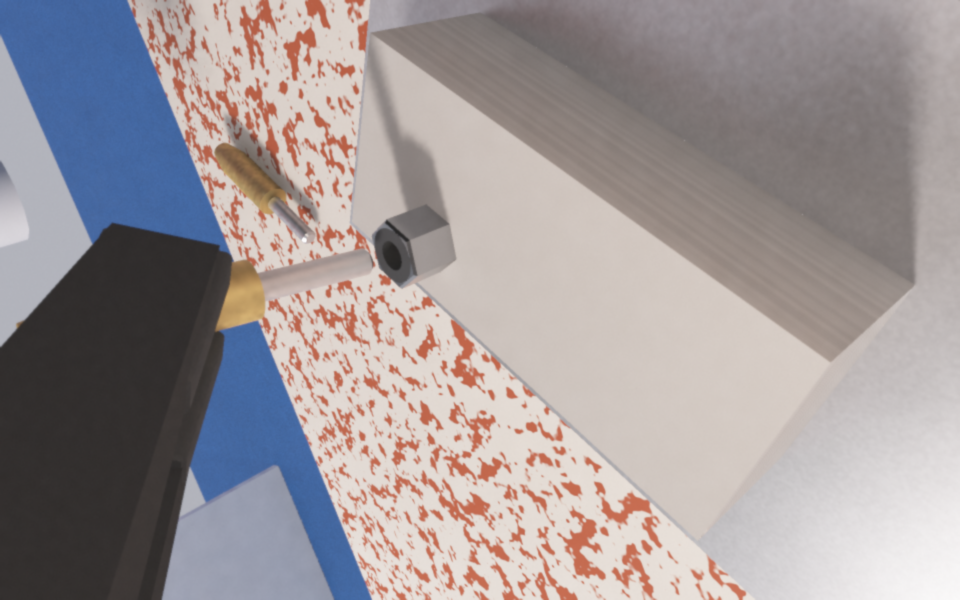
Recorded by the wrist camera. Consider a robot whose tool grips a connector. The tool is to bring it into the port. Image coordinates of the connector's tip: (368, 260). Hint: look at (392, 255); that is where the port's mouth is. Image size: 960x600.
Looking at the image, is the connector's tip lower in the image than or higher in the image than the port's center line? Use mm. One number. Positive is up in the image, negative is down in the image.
0.6

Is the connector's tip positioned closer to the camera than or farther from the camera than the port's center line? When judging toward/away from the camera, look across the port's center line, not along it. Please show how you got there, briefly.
Leading end at (368, 260), port at (392, 255)
Gap along the axis ≈ 2.4 mm
Pushed straight in, it lands at (381, 255)
Its miss has a component of 9.7 px farther from the camera
Scale that way ≈ 3.53 px/mm
Offset = 9.7 / 3.53 = 2.7 mm
So: farther

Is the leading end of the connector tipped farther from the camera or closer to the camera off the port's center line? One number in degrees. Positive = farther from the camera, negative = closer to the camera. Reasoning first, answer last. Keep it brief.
If it were straight, the connector would be seen about 60° from end-on
It's seen about 62° from end-on
Its rear end leans 62 - 60 = 2° farther from the camera, so its leading end points closer to the camera
So: -2

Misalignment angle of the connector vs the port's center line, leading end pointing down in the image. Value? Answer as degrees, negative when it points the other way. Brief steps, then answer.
Leading end at (368, 260)
20 mm back along its center line: (237, 293)
If it were straight, that would be at (245, 310)
The difference has a component of 19.2 px up in the image
At about 7.65 px/mm, that's 19.2 / 7.65 = 2.5 mm
Its rear end leans asin(2.5 / 20) = 7° that way, so its leading end points down in the image
So: 7
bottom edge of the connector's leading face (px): (371, 269)
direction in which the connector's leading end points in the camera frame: [0.78, -0.24, 0.58]
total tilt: 7 degrees
